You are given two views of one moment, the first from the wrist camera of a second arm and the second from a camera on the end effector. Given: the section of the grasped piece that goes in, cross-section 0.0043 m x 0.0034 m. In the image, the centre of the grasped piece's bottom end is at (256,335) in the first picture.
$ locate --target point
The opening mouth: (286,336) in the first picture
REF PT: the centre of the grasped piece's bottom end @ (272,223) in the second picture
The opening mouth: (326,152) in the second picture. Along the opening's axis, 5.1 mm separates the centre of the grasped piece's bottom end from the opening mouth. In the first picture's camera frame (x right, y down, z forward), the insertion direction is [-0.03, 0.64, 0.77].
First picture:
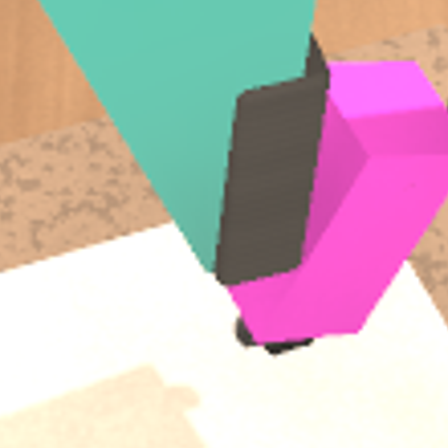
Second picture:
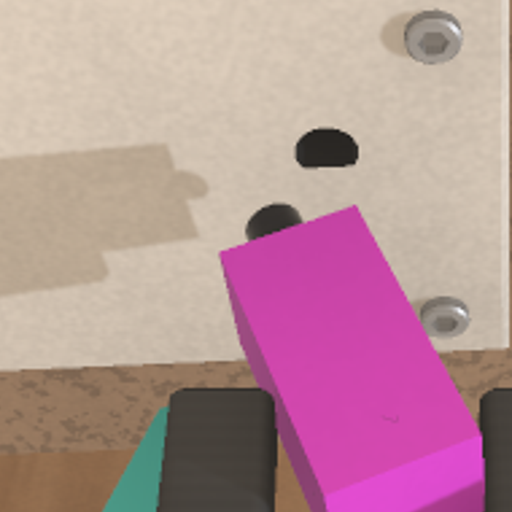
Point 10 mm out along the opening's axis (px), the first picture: (293,264)
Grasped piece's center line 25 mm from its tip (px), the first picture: (382,126)
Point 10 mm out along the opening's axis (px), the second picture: (324,245)
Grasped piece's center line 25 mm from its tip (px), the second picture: (397,485)
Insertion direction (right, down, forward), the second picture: [-0.01, -0.64, 0.77]
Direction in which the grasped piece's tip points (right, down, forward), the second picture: [-0.37, -0.61, 0.70]
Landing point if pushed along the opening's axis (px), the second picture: (275,178)
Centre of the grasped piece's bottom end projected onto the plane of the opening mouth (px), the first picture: (253,371)
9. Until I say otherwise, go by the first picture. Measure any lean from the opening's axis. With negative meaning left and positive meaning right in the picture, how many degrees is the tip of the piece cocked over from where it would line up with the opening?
-19.6°
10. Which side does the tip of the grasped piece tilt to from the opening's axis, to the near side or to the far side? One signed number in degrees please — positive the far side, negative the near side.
-8.0
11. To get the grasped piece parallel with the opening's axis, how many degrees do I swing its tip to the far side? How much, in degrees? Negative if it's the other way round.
8.0
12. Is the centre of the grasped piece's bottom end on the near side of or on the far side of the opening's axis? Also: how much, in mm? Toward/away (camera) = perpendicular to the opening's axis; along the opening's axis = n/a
Near side, 4.1 mm
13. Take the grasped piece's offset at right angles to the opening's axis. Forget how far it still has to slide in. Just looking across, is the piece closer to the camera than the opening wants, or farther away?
closer
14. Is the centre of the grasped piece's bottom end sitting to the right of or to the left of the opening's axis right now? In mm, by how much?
Left, 2.6 mm
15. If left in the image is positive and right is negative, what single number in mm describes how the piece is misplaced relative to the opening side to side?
+2.6 mm
